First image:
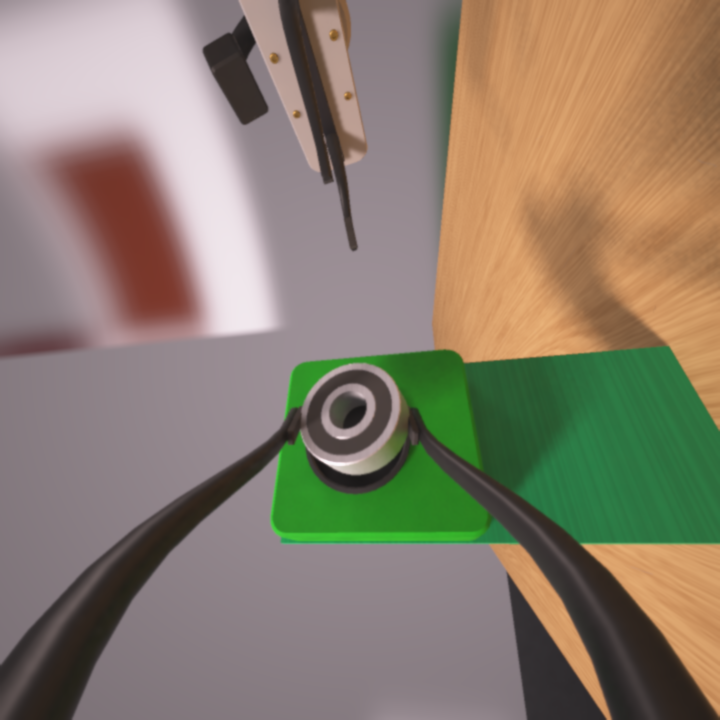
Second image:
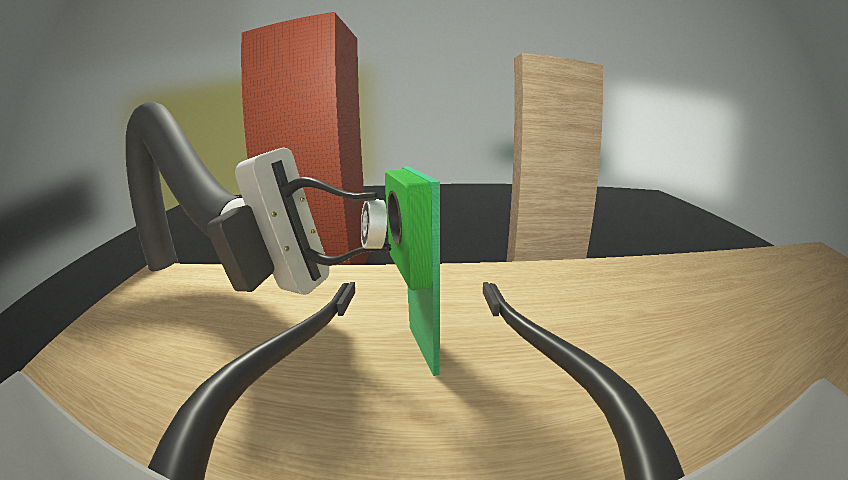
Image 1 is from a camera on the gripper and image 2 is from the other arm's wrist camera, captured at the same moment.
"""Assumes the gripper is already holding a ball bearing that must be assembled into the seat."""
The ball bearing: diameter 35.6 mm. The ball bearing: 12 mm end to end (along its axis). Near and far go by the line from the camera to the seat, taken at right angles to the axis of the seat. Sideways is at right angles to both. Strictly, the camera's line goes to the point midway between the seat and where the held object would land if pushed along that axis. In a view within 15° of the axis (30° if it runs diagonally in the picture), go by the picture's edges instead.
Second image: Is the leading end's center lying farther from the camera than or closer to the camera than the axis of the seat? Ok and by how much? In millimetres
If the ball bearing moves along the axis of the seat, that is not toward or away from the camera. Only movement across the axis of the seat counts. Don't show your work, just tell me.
closer, 0.4 mm
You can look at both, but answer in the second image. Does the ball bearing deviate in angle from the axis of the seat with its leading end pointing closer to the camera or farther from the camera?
farther
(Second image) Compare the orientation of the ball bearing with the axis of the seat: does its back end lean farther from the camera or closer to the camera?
closer
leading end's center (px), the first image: (360, 423)
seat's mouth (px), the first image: (356, 437)
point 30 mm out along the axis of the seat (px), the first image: (337, 404)
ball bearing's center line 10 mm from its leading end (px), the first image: (349, 411)
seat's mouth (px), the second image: (393, 217)
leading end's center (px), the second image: (380, 224)
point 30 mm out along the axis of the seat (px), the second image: (353, 222)
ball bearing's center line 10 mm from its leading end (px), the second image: (367, 223)
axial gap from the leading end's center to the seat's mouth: 10.0 mm
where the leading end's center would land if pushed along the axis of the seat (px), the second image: (394, 222)
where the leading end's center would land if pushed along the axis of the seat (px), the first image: (365, 432)
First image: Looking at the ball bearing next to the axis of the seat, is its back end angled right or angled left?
left
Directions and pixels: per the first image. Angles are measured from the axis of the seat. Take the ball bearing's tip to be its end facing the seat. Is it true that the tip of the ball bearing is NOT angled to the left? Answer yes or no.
yes
